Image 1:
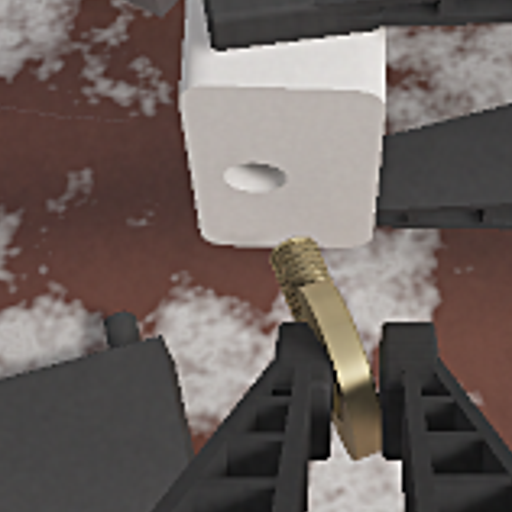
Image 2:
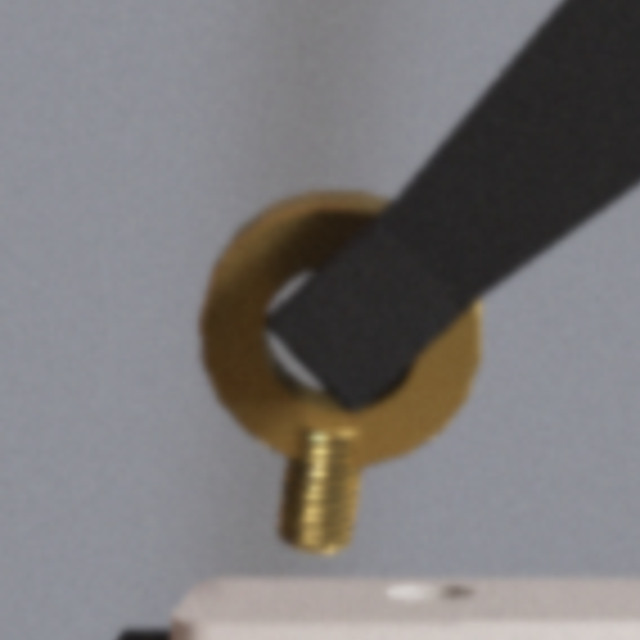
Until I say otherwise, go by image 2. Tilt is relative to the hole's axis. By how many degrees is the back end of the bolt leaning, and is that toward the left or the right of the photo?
7.7°, toward the right.
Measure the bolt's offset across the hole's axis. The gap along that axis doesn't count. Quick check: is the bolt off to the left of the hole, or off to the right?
It's off to the left.
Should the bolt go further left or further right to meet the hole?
right
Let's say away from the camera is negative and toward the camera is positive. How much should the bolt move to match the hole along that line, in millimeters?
-4 mm
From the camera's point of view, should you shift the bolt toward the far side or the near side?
The far side
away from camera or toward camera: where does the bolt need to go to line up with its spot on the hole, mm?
away from camera, 4 mm
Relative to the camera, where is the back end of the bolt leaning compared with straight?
Toward the camera
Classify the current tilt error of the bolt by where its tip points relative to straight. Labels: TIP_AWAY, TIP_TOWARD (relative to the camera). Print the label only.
TIP_AWAY
